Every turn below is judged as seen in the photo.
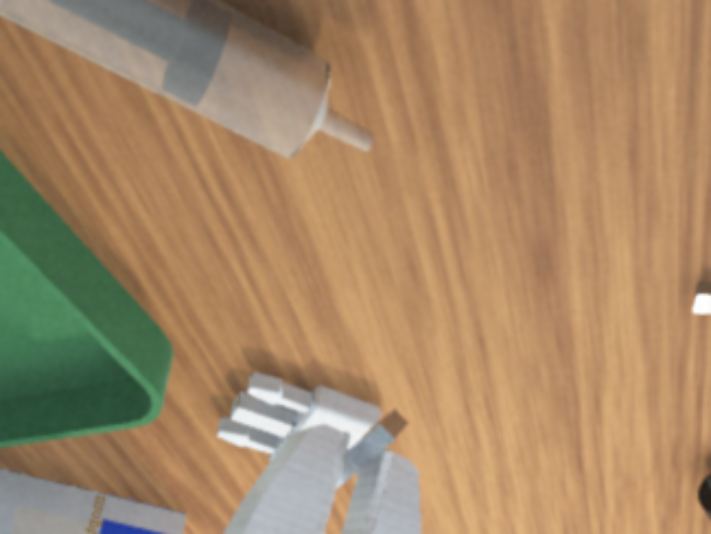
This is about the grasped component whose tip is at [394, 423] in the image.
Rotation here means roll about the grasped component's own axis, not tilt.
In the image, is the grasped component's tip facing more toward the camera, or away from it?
Toward

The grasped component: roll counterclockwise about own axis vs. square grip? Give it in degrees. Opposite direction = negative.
-30
